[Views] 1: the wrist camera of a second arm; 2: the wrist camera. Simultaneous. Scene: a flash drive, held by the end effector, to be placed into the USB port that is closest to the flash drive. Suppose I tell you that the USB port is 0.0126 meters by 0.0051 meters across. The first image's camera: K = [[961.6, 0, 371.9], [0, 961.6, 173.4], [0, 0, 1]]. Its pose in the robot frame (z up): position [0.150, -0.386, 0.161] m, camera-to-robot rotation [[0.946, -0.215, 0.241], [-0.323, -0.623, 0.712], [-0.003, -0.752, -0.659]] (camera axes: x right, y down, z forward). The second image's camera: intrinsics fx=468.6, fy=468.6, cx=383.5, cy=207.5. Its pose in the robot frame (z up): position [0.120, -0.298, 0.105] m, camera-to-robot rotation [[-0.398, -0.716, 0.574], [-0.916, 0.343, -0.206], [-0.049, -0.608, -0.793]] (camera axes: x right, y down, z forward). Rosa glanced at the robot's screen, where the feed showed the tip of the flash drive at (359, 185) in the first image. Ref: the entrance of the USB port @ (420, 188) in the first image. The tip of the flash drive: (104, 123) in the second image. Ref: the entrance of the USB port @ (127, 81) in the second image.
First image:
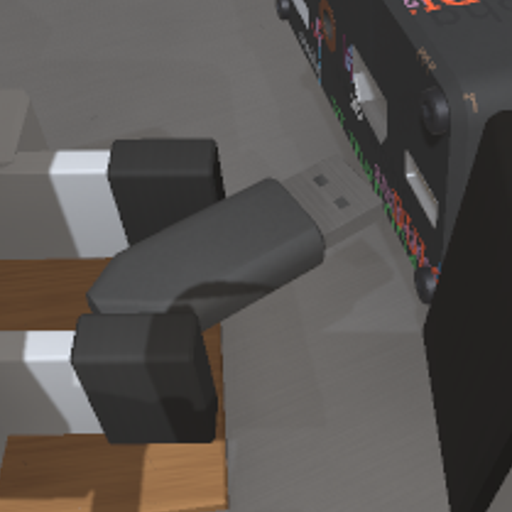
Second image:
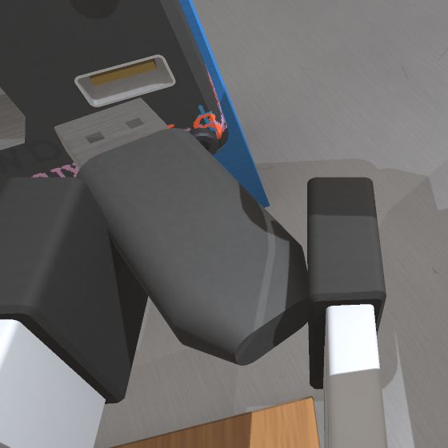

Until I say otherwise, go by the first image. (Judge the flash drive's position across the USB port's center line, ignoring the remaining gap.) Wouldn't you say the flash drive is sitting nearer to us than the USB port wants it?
No
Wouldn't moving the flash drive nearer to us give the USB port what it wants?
Yes
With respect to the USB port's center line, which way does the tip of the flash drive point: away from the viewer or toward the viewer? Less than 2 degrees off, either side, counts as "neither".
Away
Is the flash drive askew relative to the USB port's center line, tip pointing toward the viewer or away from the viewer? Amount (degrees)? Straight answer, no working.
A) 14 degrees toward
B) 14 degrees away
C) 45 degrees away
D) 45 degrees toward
B
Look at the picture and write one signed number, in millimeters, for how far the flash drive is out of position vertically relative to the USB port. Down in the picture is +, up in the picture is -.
-2.7 mm
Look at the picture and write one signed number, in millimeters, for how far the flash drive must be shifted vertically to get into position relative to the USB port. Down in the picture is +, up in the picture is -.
+2.7 mm
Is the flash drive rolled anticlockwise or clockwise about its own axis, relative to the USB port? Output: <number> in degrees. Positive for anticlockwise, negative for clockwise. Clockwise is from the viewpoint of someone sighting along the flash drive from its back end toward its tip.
-10
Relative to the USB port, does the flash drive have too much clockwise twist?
Yes.
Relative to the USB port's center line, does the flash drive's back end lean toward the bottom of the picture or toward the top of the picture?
Down
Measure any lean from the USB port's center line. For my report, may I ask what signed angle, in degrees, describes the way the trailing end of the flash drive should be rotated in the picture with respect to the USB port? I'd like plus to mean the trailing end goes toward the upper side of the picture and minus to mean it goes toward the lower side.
+14°
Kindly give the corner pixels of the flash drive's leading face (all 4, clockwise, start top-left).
(337, 151), (385, 201), (382, 219), (336, 170)
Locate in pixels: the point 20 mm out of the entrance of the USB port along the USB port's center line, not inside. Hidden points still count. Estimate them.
(296, 217)
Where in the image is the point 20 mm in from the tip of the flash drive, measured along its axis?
(251, 243)
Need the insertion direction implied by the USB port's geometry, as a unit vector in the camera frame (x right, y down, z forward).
[0.95, -0.21, 0.24]
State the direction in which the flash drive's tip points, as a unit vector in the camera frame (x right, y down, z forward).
[0.79, -0.42, 0.46]
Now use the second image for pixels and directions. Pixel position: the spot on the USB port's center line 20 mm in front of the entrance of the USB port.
(139, 165)
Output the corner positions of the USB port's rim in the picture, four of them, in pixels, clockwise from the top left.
(75, 79), (160, 56), (174, 82), (94, 105)
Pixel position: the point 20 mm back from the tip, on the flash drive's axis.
(168, 200)
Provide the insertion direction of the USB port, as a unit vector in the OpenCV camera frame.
[-0.40, -0.72, 0.57]
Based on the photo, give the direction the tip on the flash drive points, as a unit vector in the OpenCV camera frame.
[-0.68, -0.57, 0.46]
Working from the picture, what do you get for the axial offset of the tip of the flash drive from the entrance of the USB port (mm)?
8.6
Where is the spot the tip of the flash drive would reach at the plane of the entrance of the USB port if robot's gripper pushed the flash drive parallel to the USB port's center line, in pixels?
(101, 89)
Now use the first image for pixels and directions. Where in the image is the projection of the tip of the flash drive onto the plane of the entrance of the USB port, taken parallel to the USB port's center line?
(411, 173)
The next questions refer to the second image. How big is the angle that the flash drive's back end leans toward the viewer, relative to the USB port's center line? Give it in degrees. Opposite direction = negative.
6
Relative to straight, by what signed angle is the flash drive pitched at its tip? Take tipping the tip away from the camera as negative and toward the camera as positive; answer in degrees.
-6°
